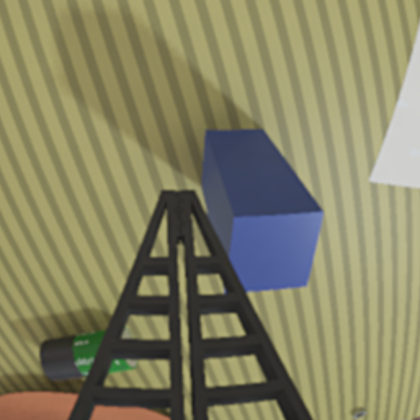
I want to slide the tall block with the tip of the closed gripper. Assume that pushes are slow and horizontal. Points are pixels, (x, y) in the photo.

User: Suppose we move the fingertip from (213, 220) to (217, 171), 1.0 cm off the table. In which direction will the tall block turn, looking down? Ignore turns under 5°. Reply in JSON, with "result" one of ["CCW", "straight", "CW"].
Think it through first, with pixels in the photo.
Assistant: In the photo, it goes mostly up.
The center of mass is at (249, 197). Projected to the push's height, it's at (235, 166).
The push's line passes left of the center of mass.
Pushing up, left of the center of mass, turns it clockwise.
Answer: {"result": "CW"}
